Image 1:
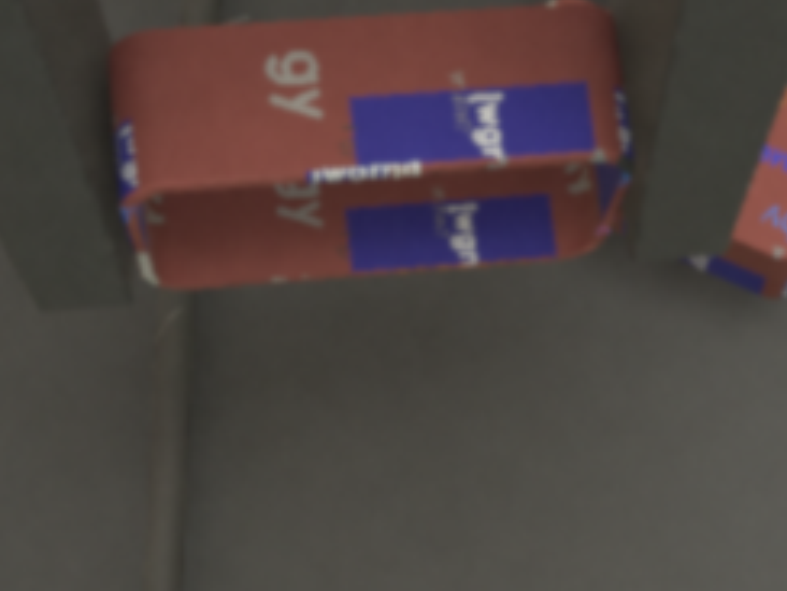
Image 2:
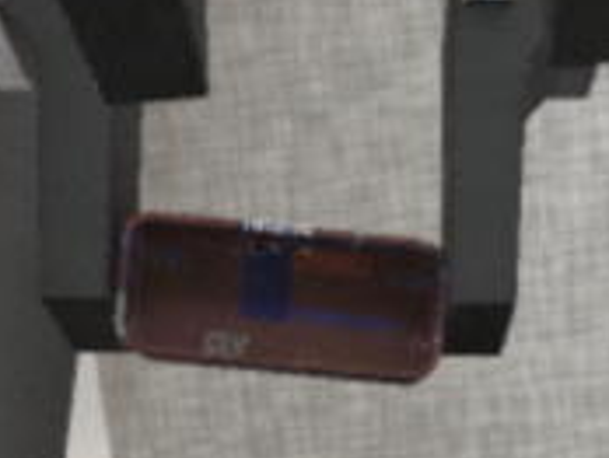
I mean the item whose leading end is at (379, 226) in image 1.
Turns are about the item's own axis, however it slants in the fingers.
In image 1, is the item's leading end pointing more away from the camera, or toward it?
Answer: toward
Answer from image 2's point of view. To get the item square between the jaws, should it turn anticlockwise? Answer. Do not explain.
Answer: yes
